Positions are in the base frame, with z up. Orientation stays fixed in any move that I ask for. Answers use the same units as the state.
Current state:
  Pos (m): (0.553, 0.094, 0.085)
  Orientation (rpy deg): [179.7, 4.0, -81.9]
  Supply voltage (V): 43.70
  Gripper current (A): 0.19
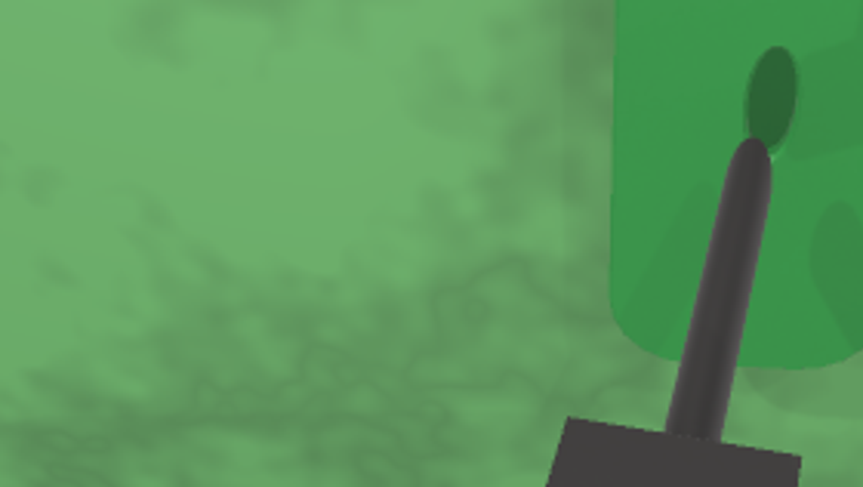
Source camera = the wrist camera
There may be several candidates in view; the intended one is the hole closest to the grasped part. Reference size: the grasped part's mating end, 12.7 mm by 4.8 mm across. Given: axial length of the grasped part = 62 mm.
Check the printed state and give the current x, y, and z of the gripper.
(0.553, 0.094, 0.085)
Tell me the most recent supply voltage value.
43.70 V
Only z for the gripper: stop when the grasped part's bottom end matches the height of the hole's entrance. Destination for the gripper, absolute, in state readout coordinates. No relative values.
(0.553, 0.094, 0.073)
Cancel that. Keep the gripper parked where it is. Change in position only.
(0.000, 0.000, 0.000)
